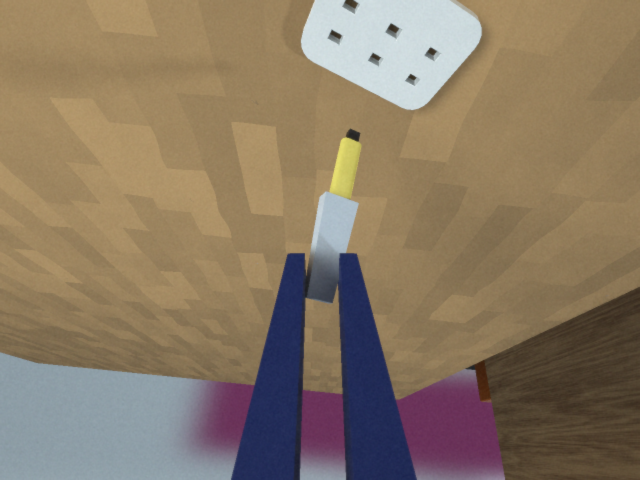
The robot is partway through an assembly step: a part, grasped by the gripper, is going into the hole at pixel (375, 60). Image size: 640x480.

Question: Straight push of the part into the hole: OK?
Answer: No. Swing the part's back end 8.8 deg right and 15.4 deg towards the camera, pivoting on its tip. Shift the part 7.5 mm right and 11.6 mm towards the camera. Then guide it straight in.
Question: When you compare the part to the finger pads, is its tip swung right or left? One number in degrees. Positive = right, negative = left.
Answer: 12.2
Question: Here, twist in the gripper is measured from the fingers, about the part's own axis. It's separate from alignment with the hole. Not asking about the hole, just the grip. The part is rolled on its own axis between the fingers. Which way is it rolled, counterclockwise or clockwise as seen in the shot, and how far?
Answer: Clockwise, 20.8°
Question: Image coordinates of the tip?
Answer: (353, 132)
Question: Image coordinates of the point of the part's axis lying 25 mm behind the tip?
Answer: (340, 195)
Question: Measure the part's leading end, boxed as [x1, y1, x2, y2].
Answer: [346, 128, 360, 136]
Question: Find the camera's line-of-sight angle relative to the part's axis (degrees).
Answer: 55.4
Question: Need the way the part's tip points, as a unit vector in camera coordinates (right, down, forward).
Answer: [0.21, -0.94, 0.27]
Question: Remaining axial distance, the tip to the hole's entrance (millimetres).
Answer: 25.7 mm
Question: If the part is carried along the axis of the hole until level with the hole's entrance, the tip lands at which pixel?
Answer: (355, 89)
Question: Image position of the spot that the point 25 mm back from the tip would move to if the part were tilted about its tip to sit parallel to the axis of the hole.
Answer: (351, 184)
